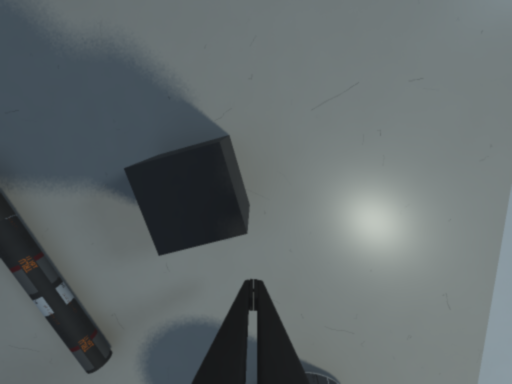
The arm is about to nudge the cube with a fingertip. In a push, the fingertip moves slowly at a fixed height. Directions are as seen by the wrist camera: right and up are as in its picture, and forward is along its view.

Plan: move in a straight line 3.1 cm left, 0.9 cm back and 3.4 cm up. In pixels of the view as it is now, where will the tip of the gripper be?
(181, 212)

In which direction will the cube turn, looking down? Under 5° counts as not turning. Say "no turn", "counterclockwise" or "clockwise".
clockwise

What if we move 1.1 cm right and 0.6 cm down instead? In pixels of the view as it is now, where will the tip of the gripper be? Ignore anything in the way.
(277, 296)

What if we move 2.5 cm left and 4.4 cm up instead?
(200, 190)

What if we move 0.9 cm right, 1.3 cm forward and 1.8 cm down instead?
(270, 311)

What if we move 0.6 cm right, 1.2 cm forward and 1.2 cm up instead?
(266, 254)

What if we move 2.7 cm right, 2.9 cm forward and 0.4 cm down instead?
(300, 274)
